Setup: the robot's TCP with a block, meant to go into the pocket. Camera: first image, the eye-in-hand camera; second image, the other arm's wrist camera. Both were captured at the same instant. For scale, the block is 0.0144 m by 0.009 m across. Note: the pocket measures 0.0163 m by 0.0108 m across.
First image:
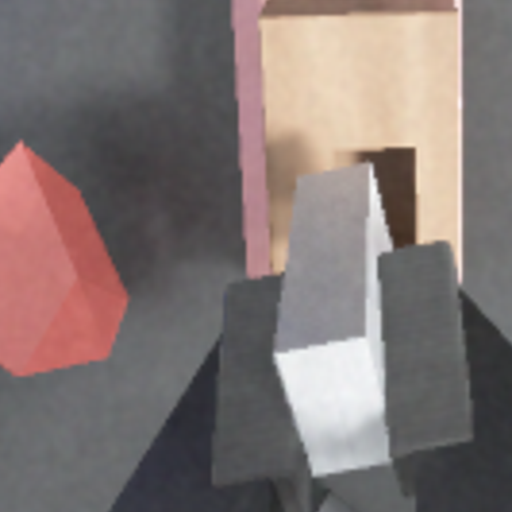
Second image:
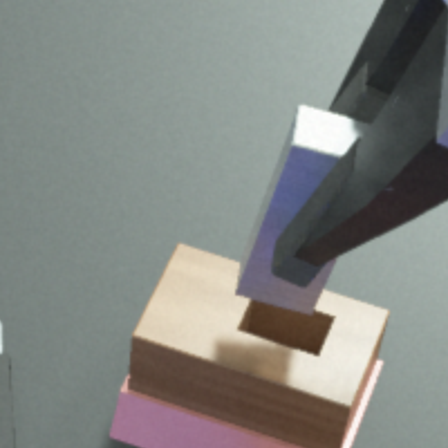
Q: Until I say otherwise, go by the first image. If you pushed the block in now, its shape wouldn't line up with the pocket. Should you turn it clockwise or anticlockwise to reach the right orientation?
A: Turn it clockwise.

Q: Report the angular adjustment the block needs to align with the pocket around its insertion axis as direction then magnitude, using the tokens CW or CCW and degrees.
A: CW 12

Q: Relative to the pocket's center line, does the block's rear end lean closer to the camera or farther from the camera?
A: Farther

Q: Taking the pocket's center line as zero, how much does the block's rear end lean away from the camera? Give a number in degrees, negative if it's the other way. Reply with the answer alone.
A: +8

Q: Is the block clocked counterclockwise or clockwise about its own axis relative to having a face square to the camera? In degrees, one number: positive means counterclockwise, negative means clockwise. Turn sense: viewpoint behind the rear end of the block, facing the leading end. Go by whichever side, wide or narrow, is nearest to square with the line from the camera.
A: +16

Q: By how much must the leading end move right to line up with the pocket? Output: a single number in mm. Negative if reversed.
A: +3.5

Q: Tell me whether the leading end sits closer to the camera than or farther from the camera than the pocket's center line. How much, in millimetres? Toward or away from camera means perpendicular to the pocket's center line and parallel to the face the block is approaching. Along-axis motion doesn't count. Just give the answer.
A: 2.3 mm closer

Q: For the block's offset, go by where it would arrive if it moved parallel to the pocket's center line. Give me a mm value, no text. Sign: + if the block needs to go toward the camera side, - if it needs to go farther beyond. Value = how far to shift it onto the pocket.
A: -2.3
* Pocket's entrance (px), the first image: x=375, y=208
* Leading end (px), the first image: x=347, y=220
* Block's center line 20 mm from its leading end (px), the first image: x=343, y=304
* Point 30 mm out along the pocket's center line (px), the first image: x=373, y=293
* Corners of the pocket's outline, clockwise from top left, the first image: x=332, y=149, x=415, y=147, x=417, y=266, x=336, y=268
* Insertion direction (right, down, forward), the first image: [0.04, -0.29, 0.96]
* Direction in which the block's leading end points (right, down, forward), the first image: [0.04, -0.42, 0.90]
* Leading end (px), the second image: x=275, y=287
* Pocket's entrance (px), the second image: x=286, y=323
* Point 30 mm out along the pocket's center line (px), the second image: x=308, y=210
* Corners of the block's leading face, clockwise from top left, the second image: x=240, y=258, x=316, y=278, x=311, y=316, x=234, y=296
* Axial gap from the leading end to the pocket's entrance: 12.3 mm
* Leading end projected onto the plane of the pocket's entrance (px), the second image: x=268, y=331
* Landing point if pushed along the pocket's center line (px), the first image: x=350, y=190
